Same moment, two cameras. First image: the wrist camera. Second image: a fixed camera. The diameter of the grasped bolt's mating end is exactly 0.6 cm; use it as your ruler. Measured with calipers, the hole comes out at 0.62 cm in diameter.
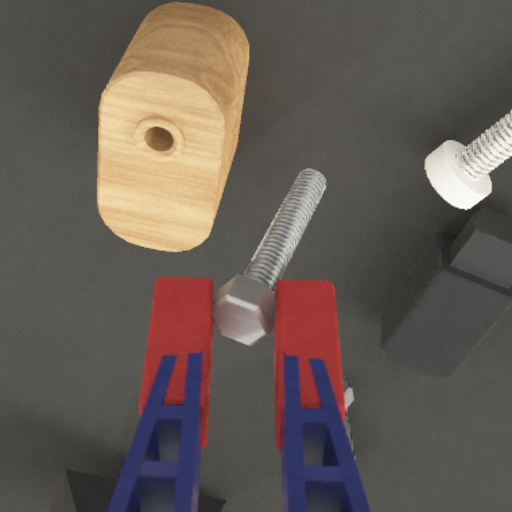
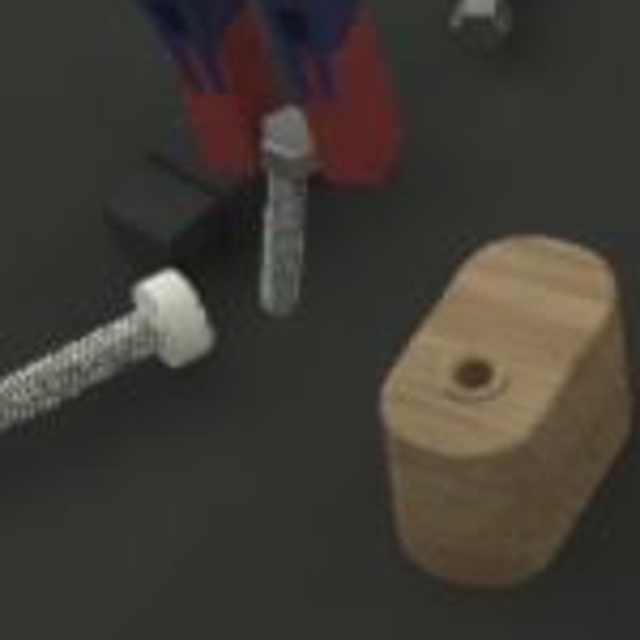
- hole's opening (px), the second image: (473, 370)
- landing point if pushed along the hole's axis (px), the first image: (315, 161)
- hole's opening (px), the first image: (157, 141)

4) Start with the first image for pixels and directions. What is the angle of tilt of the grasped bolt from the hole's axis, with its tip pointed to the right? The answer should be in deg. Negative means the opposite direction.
11

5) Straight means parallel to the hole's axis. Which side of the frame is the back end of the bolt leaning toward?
Left
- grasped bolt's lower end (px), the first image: (312, 180)
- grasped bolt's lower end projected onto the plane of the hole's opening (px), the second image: (283, 327)
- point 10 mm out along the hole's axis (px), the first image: (145, 171)
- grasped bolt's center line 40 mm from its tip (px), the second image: (292, 129)
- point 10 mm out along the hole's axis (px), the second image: (467, 325)
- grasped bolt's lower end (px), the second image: (278, 300)
